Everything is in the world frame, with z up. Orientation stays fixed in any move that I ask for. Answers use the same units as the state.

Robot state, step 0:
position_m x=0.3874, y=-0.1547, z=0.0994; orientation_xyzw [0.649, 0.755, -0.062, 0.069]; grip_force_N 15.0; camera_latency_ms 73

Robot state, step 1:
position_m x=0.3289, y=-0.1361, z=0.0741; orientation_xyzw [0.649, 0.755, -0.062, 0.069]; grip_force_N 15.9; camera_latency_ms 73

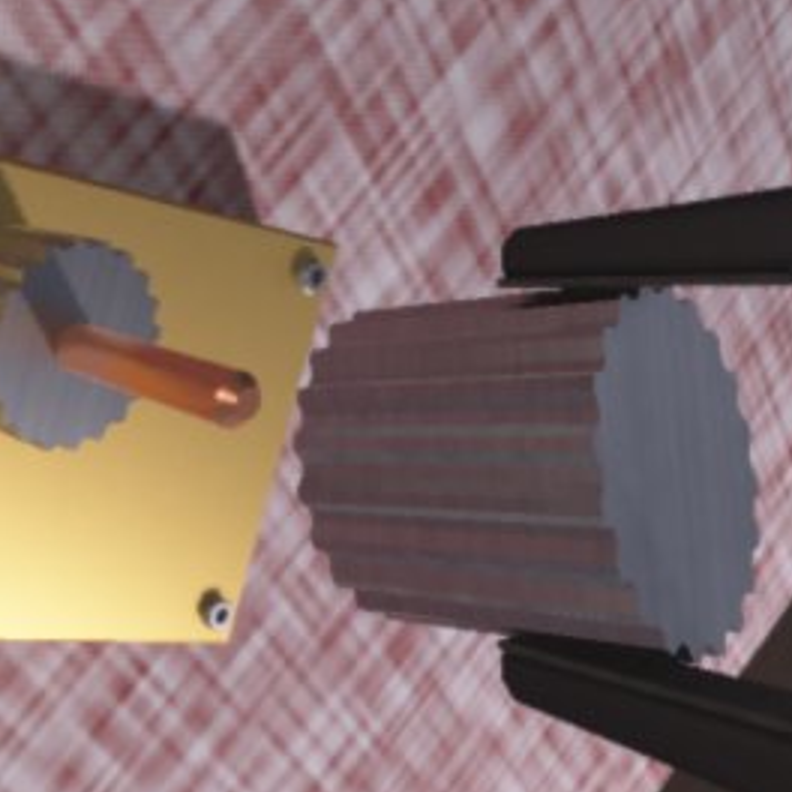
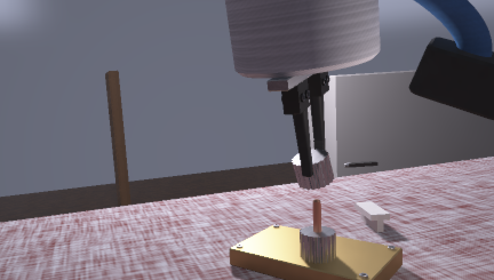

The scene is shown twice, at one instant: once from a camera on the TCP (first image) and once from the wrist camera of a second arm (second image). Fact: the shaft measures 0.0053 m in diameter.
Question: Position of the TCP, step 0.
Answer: x=0.3874, y=-0.1547, z=0.0994
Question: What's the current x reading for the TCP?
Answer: 0.3289 m
